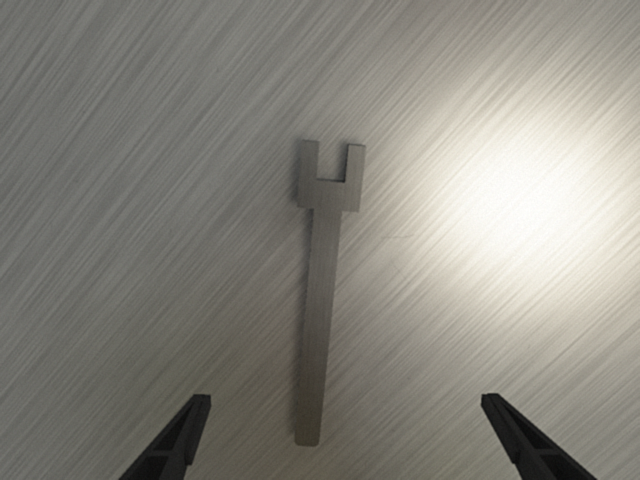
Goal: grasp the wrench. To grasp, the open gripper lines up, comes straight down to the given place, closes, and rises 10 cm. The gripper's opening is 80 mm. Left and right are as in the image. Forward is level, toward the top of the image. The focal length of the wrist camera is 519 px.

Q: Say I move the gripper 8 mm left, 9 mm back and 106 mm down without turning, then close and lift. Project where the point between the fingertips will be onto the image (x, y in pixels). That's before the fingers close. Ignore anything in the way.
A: (317, 295)

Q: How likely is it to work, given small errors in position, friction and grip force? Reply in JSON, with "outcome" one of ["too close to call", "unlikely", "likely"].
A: {"outcome": "unlikely"}

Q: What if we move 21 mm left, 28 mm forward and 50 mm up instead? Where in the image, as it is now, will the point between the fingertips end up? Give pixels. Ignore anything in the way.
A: (252, 419)
